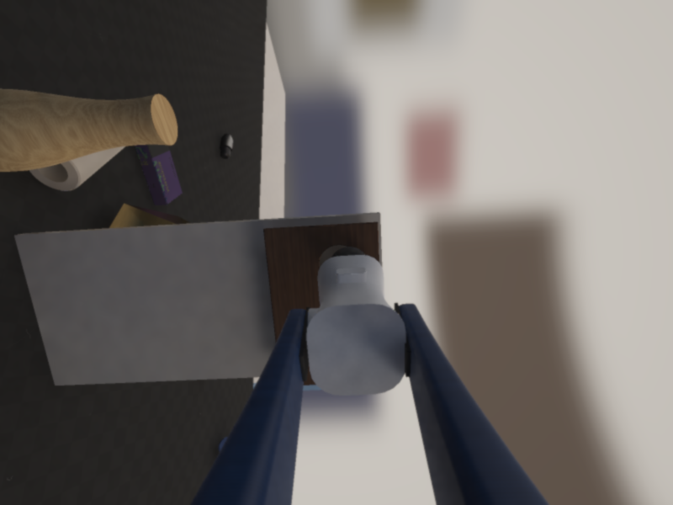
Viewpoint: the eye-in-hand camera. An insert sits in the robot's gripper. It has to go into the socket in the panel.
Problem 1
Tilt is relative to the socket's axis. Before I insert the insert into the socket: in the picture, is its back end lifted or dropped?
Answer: Dropped
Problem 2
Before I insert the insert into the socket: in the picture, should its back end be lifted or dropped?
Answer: Lifted
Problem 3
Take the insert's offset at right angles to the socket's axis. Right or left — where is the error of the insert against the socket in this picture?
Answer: Right
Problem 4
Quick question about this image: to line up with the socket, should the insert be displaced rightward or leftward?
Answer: It should be displaced leftward.
